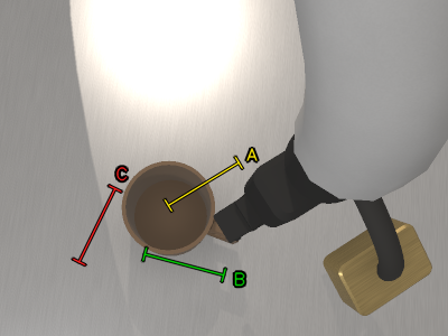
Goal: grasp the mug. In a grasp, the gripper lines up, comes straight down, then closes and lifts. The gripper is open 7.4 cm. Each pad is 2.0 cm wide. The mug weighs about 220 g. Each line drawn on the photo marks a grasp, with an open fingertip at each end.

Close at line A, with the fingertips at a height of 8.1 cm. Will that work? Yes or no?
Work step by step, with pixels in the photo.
Open fingertips: (168, 205) and (238, 162)
Way in: clear.
The fingers overlap it by 0.5 cm from their tips.
Width at the pads: 0.4 cm
Once gripped, the pads press on it about 5° from head-on.
Weight: about 220 g
Center of mass: (175, 214), 3.6 cm horizontally from the middle of where it's gripped
The pads can hold that.
Answer: Yes
